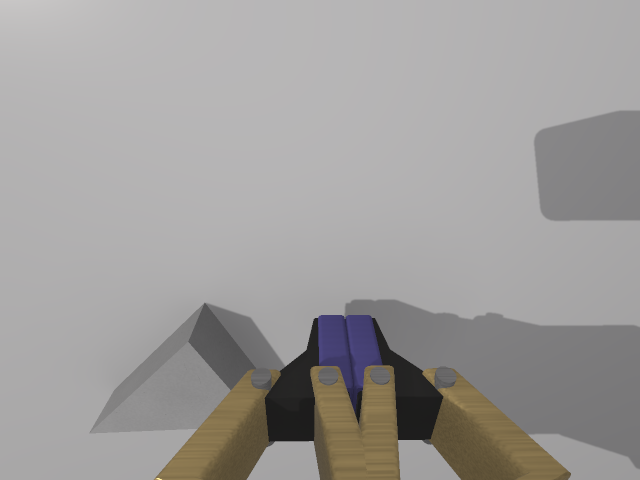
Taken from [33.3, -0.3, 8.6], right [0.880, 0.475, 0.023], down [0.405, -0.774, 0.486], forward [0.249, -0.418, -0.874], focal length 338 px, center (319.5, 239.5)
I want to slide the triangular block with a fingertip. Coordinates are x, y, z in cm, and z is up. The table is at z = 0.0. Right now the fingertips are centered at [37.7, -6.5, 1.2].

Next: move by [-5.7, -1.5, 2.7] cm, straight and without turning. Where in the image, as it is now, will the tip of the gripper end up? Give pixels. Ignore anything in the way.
[79, 392]

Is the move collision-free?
Yes
